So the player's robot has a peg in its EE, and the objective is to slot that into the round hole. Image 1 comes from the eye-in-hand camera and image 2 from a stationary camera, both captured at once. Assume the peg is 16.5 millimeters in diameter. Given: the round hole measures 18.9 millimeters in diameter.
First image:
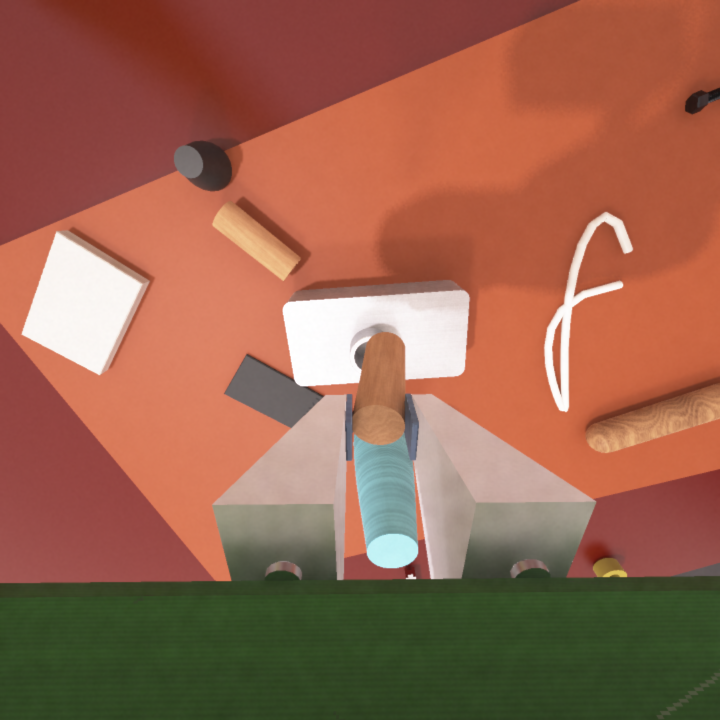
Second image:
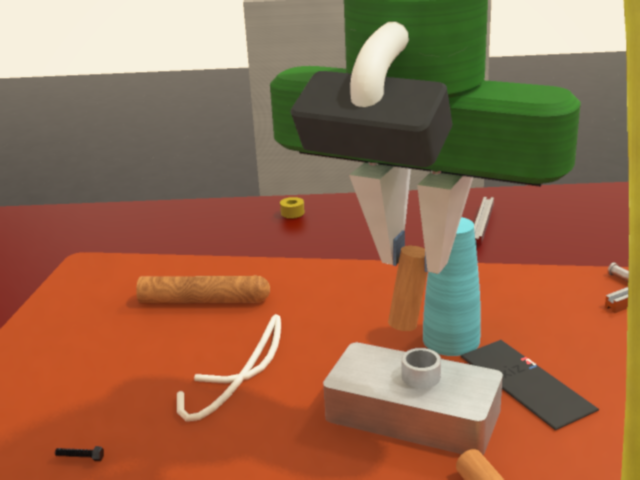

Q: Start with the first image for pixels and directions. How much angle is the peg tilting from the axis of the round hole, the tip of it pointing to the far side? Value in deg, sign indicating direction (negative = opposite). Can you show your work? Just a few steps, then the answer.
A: Tip at [385, 349]
30 mm back along its center line: [380, 394]
If it were straight, that would be at [392, 384]
The difference has a component of 9.2 px to the far side
At about 2.56 px/mm, that's 9.2 / 2.56 = 3.6 mm
Its tail end leans asin(3.6 / 30) = 7° that way, so its tip points to the near side
Answer: -7
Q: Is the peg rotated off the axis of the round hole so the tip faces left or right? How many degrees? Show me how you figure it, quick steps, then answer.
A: Tip at [385, 349]
30 mm back along its center line: [380, 394]
If it were straight, that would be at [392, 384]
The difference has a component of 12.8 px left
At about 2.95 px/mm, that's 12.8 / 2.95 = 4.3 mm
Its tail end leans asin(4.3 / 30) = 8° that way, so its tip points right
Answer: right, 8°
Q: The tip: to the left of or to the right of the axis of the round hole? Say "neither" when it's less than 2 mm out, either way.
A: right
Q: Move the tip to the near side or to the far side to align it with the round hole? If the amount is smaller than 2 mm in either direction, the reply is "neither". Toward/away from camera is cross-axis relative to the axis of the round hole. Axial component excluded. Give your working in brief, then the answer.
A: The first image: tip at [385, 349], round hole at [371, 357]
The second image: tip at [402, 324], round hole at [421, 358]
Let g be the gap along the axis, d the offset away from the first image's camera, and s the offset to the right in the first image
s ≈ 7.0 mm
In the first image it looks -2.6 mm out along the axis: 0.41 g + 0.91 d - 0.04 s = -2.6
In the second image it looks 19.5 mm out along the axis: 0.82 g + 0.55 d + 0.12 s = 19.5
Solving: g = 35.1 mm, d = -18.3 mm
Answer: far side
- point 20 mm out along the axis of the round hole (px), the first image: [373, 374]
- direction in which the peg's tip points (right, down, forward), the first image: [0.12, -0.54, 0.83]
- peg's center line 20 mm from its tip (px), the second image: [408, 292]
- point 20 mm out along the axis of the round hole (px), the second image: [421, 331]
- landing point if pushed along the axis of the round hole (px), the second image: [402, 374]
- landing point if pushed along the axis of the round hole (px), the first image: [380, 322]
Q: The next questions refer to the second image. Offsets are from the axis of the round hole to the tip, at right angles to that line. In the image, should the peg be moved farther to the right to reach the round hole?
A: Yes
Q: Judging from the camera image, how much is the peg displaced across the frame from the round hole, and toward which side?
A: 11.1 mm toward the left
